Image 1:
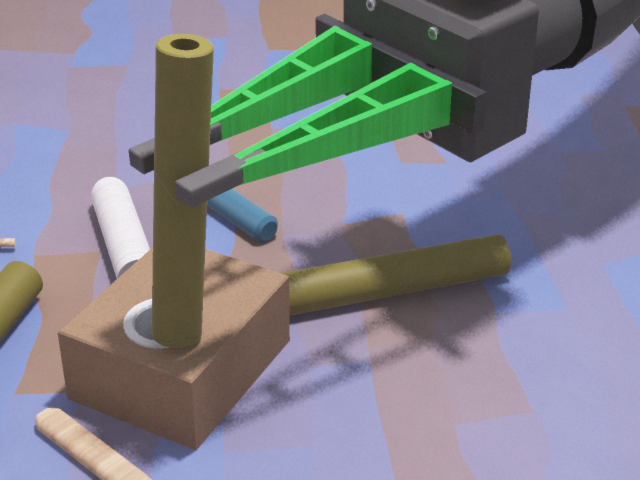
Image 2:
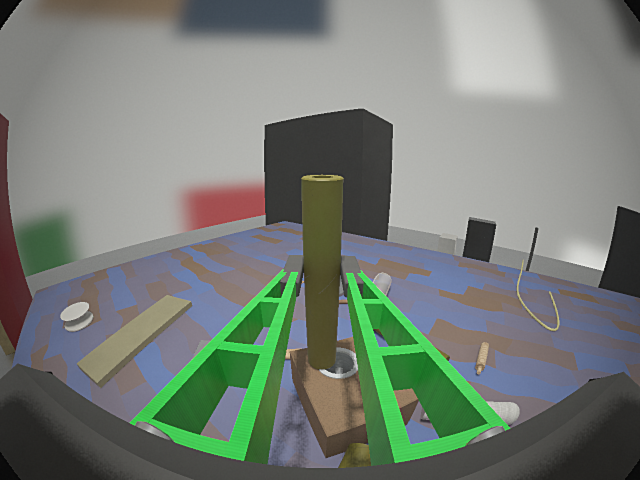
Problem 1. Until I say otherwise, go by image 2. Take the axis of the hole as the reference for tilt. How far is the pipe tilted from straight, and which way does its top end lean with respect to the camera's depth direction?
5 degrees, top end toward the camera
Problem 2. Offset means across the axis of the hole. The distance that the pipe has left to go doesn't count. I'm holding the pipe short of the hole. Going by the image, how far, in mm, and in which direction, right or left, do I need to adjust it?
11.1 mm, right
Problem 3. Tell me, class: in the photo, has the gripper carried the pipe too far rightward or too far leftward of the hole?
It has carried it too far leftward.
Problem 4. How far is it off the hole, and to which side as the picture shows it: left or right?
11.1 mm to the left
